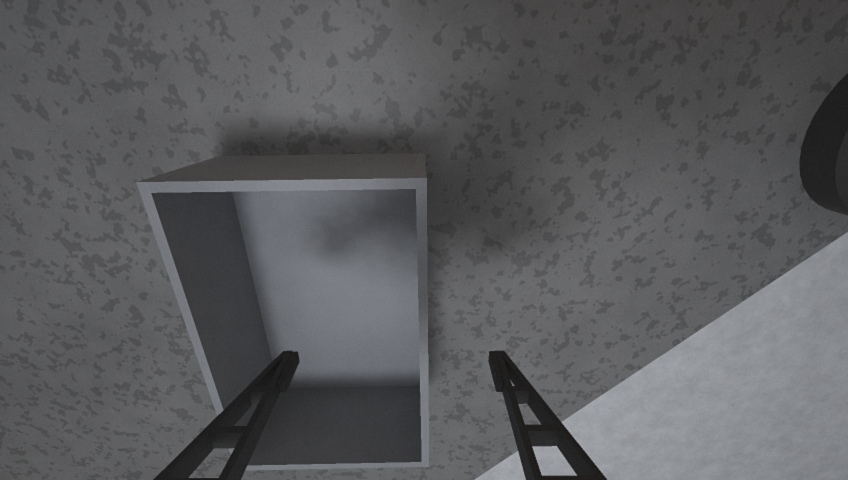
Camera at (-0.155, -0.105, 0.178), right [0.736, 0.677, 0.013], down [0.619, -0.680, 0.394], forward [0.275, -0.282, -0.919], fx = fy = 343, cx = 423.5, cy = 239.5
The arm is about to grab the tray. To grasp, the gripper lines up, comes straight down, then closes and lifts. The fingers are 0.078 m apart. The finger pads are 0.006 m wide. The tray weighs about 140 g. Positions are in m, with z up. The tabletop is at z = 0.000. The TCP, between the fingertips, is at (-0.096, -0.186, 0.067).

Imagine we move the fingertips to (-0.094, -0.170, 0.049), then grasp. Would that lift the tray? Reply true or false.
true

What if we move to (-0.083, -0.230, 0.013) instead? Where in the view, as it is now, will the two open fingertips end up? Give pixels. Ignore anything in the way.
(304, 347) and (434, 347)

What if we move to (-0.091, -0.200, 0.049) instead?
(302, 352) and (466, 352)

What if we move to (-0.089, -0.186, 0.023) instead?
(336, 305) and (482, 305)

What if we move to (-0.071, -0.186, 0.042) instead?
(357, 348) and (513, 348)
